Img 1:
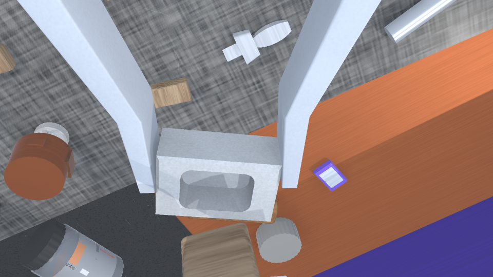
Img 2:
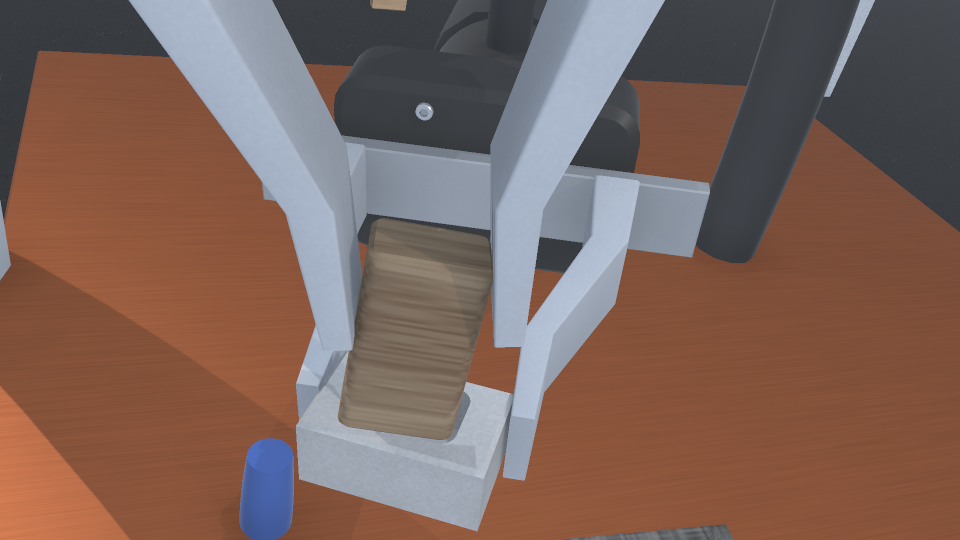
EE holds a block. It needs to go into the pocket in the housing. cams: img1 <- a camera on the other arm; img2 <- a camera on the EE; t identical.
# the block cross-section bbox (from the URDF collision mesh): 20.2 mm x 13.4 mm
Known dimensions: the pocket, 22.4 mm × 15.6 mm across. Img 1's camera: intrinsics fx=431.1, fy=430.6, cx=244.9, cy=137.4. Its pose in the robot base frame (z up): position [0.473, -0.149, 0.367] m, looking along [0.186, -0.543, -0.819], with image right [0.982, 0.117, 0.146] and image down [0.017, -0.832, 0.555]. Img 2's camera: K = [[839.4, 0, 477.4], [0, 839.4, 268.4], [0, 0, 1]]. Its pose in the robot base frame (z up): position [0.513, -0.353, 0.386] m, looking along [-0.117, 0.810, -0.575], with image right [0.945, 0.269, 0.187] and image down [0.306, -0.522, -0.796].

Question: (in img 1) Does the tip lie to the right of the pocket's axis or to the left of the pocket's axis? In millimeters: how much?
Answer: right, 0.7 mm
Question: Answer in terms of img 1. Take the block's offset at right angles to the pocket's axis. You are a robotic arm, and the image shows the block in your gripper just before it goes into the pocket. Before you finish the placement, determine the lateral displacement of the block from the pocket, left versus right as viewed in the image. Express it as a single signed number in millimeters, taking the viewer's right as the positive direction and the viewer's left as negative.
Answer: +0.7 mm
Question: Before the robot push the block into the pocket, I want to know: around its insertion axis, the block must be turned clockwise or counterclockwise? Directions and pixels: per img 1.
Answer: Clockwise
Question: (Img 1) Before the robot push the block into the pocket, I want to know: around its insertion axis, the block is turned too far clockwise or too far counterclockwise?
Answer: Too far counterclockwise
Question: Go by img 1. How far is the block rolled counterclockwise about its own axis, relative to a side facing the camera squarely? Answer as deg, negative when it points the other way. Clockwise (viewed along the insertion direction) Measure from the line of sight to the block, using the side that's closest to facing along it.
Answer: 6
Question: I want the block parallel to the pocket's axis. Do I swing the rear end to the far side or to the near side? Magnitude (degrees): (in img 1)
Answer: far side, 7°
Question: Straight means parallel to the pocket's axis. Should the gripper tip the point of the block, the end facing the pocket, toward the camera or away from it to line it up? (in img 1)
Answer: Toward the camera
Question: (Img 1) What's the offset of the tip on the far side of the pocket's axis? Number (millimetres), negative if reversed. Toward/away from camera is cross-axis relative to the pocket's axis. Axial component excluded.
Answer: 12.3
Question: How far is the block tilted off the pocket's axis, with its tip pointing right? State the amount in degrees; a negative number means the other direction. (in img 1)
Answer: -7
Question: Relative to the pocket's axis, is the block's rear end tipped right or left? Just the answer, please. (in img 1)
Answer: right
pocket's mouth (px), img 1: [216, 191]
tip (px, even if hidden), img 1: [217, 244]
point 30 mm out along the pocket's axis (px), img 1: [214, 271]
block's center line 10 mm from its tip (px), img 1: [221, 267]
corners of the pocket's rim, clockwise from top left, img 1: [180, 169], [255, 175], [249, 212], [178, 208]
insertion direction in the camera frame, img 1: [-0.04, -0.56, 0.83]
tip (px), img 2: [395, 411]
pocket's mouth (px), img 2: [409, 405]
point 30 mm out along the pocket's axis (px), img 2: [414, 282]
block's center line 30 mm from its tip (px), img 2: [427, 269]
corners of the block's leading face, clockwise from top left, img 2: [347, 384], [446, 398], [446, 441], [340, 426]
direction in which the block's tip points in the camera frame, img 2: [-0.22, 0.85, 0.48]
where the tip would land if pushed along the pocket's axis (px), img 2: [394, 450]
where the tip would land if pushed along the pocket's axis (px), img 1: [217, 220]
